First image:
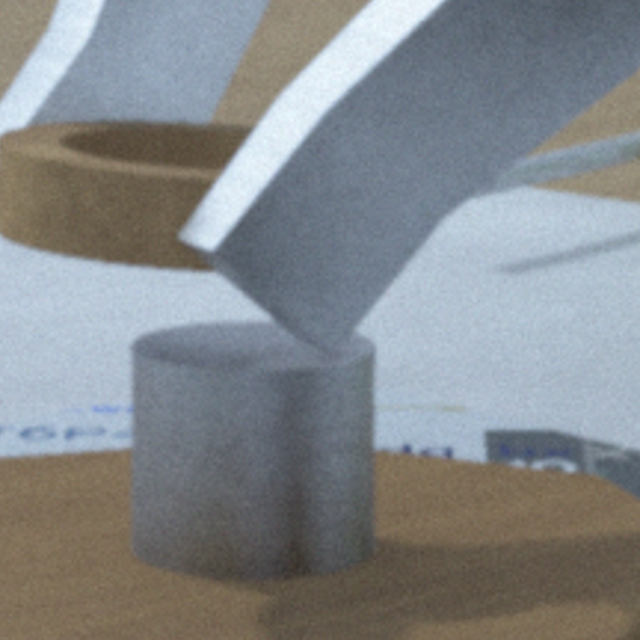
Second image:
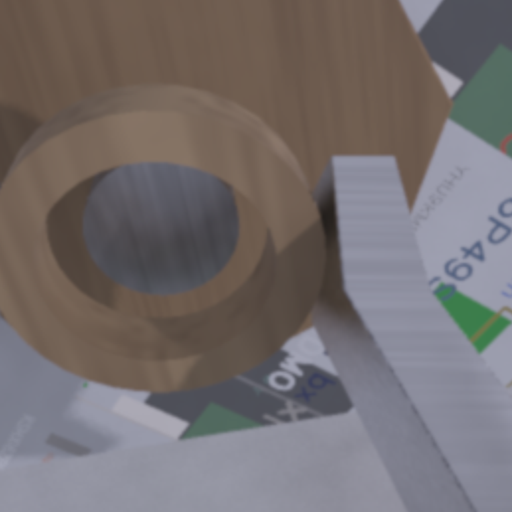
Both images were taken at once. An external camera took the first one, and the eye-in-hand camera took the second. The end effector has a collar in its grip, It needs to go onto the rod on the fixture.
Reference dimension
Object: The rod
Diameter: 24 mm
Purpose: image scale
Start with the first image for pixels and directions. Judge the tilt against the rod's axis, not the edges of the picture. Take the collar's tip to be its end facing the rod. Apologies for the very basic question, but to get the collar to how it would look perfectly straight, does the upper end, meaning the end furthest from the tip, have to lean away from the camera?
No

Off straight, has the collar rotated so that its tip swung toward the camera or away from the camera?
Toward the camera

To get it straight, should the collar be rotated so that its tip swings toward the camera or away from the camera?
Away from the camera

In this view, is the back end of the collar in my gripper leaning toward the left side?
No

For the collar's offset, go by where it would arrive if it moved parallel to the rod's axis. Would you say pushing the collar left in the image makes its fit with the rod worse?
Yes

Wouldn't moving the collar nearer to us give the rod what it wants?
No

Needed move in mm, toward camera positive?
-2.8 mm
